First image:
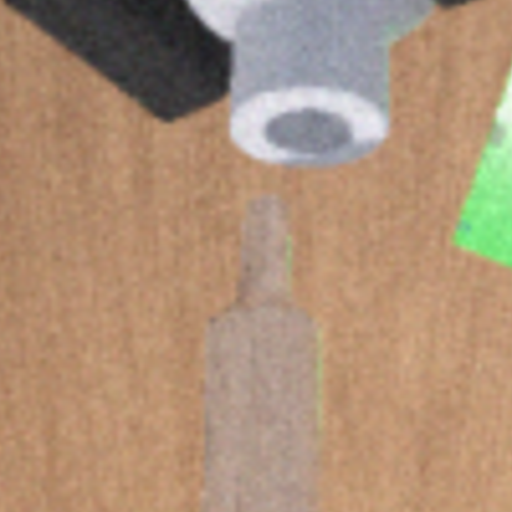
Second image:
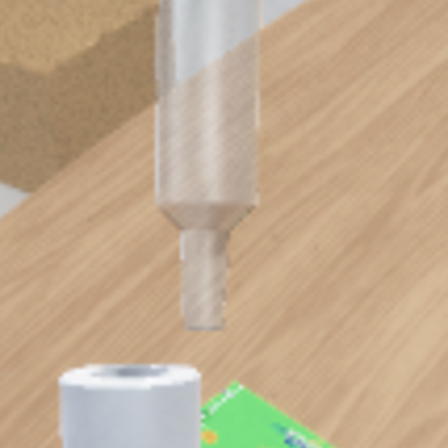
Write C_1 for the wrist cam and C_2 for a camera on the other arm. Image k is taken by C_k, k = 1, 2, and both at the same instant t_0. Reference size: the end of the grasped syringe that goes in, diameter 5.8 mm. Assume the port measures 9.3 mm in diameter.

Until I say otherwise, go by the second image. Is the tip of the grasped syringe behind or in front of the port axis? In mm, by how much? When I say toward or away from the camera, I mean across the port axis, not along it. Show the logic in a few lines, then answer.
The second image: tip at (203, 329), port at (129, 372)
The first image: tip at (267, 204), port at (308, 131)
Let g be the gap along the axis, d the offset away from the second image's camera, and s the offset to the right in the second image
s ≈ 8.6 mm
In the second image it looks 4.9 mm out along the axis: 0.99 g + 0.14 d - 0.01 s = 4.9
In the first image it looks -4.2 mm across the axis (right is positive): 0.69 d - 0.73 s = -4.2
Solving: g = 4.6 mm, d = 3.0 mm
Answer: behind, 3.0 mm
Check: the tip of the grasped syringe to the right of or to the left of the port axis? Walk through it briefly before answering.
Tip at (203, 329), port at (129, 372)
Gap along the axis ≈ 4.5 mm
Pushed straight in, it lands at (203, 367)
Its miss has a component of 74.0 px to the right
Scale that way ≈ 8.63 px/mm
Offset = 74.0 / 8.63 = 8.6 mm
Answer: right
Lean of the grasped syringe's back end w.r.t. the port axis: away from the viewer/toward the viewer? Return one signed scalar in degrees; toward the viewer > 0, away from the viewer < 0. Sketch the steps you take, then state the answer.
If it were straight, the grasped syringe would be seen about 84° from end-on
It's seen about 86° from end-on
Its back end leans 86 - 84 = 2° away from the viewer, so its tip points toward the viewer
Answer: -2
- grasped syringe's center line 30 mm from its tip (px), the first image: (262, 469)
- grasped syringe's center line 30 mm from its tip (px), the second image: (208, 74)
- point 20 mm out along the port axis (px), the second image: (126, 198)
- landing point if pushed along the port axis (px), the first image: (268, 168)
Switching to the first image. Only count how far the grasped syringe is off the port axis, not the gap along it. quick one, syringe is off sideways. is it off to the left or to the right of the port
to the left
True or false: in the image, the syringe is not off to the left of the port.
False
